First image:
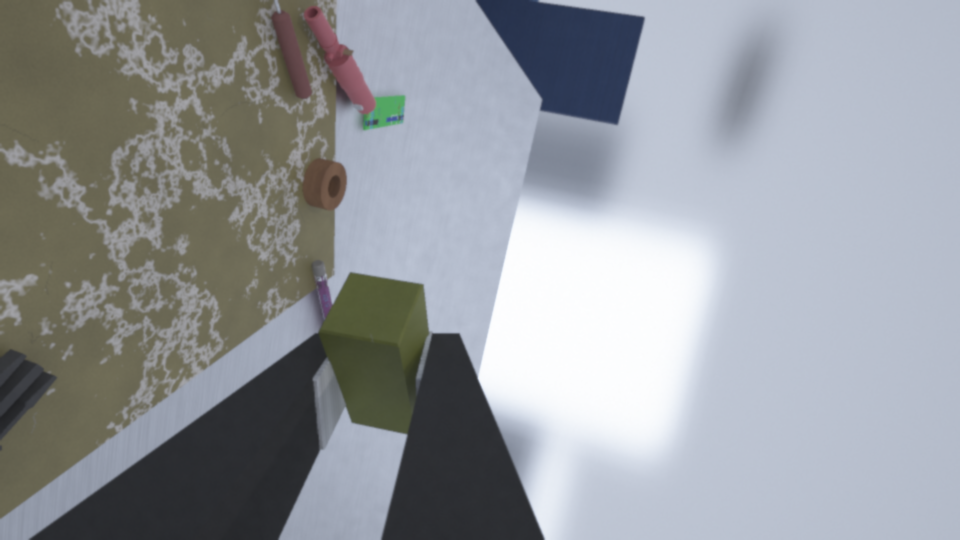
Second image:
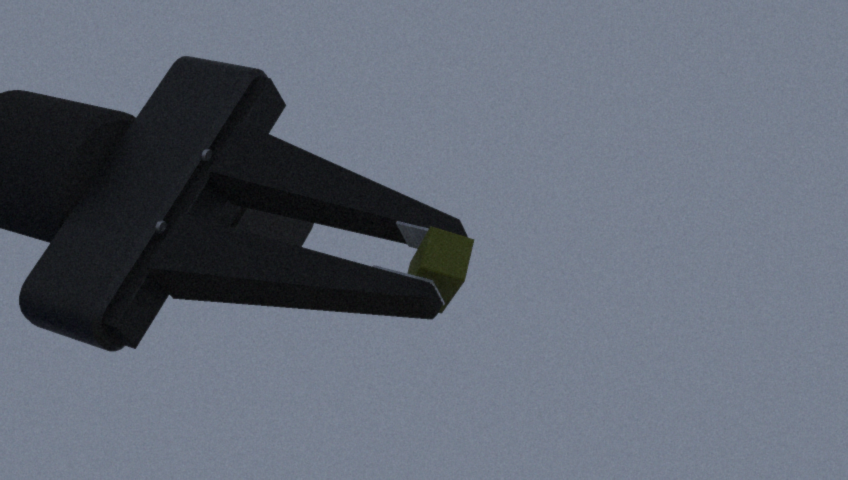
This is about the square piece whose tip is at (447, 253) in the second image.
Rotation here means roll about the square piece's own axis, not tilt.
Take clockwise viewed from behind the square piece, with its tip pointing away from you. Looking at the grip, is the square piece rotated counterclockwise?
no

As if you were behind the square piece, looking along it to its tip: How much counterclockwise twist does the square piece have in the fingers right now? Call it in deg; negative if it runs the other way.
-12

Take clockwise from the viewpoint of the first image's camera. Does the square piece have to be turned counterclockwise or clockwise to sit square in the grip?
counterclockwise
